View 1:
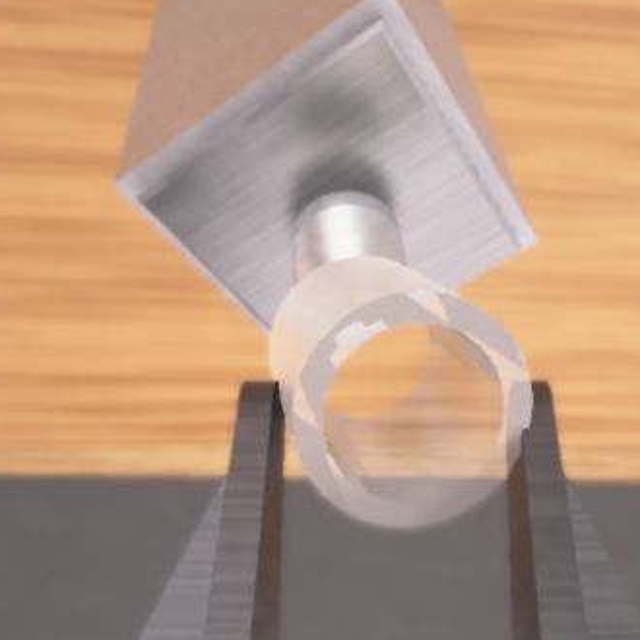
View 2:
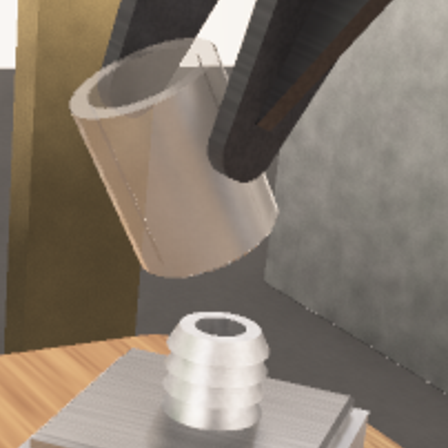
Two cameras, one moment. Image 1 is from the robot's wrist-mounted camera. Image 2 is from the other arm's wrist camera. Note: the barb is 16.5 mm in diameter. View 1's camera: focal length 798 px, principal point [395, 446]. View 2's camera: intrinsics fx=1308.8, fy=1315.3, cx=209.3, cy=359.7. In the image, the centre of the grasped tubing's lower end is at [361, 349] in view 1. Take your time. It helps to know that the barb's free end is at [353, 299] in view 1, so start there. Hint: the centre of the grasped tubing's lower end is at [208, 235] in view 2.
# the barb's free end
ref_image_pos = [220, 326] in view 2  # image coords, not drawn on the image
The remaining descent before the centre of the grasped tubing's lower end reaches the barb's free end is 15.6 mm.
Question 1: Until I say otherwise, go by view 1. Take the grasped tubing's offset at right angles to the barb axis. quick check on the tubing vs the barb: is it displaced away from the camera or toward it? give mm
toward the camera, 4.3 mm
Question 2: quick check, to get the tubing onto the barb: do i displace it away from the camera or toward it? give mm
away from the camera, 4.3 mm
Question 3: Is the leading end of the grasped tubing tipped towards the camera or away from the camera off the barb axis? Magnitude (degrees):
27 degrees away
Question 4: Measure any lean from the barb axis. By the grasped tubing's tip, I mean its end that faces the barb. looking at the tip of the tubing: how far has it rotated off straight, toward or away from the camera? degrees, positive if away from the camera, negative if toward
+27°
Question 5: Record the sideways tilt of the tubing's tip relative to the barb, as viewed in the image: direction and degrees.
Left, 9°
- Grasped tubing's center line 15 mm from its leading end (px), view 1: [388, 381]
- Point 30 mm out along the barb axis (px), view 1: [372, 462]
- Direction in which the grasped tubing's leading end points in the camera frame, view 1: [-0.22, -0.33, 0.92]
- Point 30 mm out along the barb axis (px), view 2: [240, 138]
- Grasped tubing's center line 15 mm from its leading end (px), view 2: [172, 149]
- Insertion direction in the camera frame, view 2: [-0.10, 0.92, 0.38]
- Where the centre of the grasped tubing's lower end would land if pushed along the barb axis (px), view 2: [199, 331]
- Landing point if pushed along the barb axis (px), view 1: [352, 273]
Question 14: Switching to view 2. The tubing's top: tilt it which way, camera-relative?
Away from the camera.
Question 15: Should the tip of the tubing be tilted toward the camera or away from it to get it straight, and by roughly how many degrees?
Toward the camera, 13°
